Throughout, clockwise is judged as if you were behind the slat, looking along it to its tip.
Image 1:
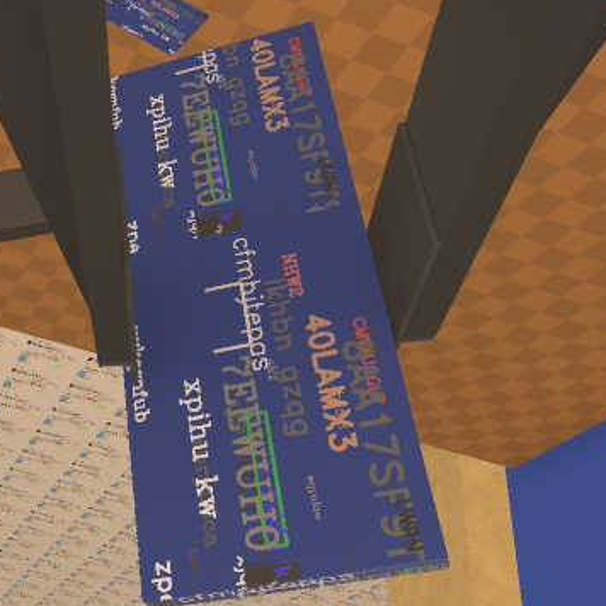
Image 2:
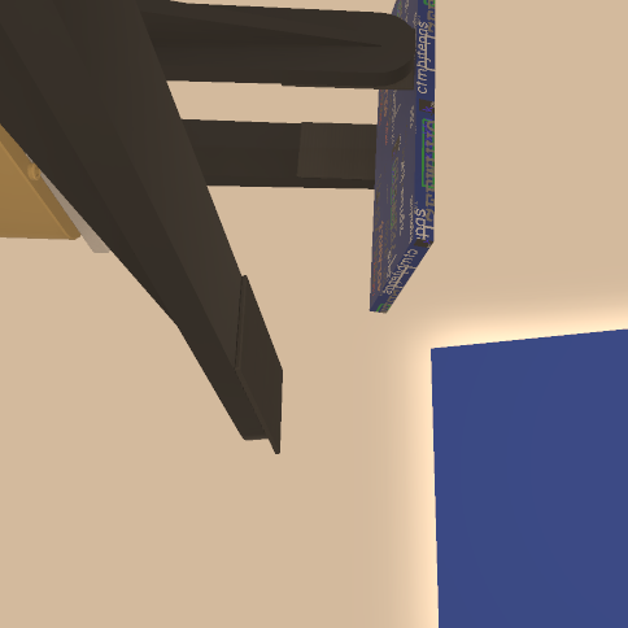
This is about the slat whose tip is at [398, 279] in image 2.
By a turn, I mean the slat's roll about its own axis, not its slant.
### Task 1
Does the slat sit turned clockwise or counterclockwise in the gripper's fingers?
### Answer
Counterclockwise

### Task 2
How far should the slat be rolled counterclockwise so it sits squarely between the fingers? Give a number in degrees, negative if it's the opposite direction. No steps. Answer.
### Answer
-15.2
